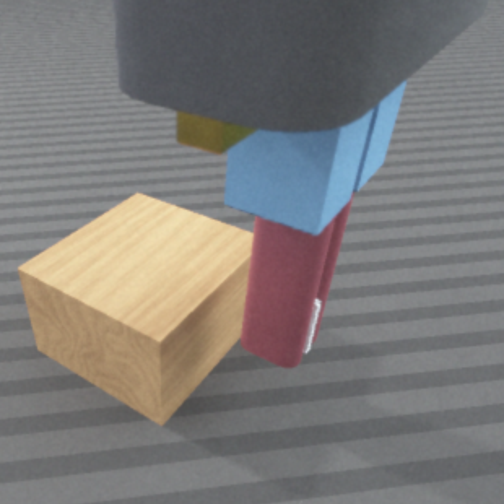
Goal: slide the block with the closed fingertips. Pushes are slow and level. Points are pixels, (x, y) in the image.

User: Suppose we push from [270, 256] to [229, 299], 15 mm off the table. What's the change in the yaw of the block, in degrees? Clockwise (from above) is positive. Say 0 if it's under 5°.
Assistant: 15
